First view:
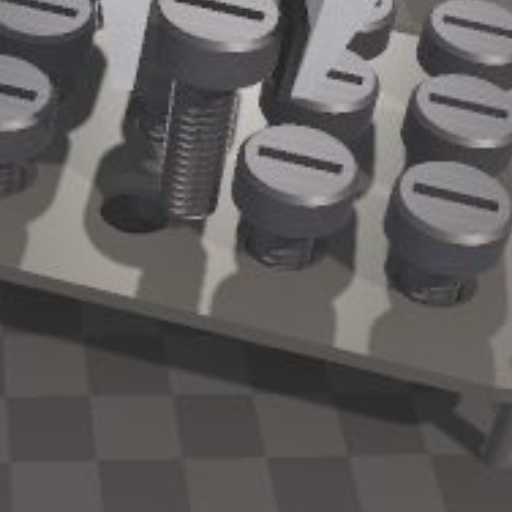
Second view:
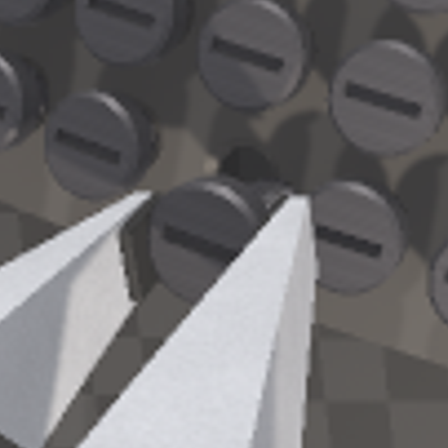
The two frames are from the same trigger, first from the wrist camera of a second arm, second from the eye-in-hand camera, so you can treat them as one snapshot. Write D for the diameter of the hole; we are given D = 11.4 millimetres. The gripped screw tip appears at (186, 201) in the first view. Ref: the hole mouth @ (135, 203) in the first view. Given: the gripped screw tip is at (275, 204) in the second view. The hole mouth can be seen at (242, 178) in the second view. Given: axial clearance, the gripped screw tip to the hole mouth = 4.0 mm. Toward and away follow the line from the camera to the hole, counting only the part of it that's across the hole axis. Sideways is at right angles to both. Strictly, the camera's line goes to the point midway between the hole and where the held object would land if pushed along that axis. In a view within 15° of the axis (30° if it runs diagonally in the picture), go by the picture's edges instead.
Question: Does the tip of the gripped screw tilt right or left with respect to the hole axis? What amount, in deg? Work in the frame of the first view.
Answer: 0°
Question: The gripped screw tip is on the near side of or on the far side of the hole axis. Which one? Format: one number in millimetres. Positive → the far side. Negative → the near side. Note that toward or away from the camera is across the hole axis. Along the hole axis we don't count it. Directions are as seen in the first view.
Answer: -2
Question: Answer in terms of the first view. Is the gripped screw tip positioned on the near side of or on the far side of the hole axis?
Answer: Near side
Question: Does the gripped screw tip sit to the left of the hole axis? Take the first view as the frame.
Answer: No
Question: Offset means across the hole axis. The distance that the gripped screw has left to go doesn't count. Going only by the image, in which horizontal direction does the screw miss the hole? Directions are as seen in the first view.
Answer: Rightward
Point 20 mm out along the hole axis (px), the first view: (149, 102)
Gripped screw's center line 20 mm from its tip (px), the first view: (204, 98)
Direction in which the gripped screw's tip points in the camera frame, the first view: [-0.13, 0.72, 0.68]
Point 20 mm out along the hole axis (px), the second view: (202, 197)
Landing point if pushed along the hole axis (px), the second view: (281, 200)
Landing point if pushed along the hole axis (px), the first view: (183, 220)
